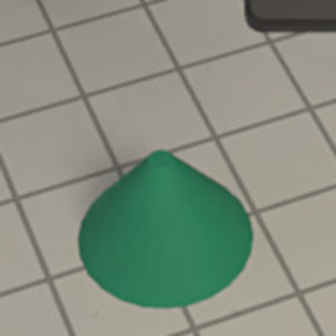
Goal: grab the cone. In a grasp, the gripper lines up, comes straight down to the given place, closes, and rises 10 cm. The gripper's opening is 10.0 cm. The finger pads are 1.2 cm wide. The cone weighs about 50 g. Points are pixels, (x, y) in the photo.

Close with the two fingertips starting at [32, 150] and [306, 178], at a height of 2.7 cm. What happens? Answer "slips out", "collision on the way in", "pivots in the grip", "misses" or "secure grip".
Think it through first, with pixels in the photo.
Way in: clear.
The fingers overlap it by 1.4 cm from their tips.
They meet a corner or a slope.
That's too steep for friction to hold.
Answer: slips out
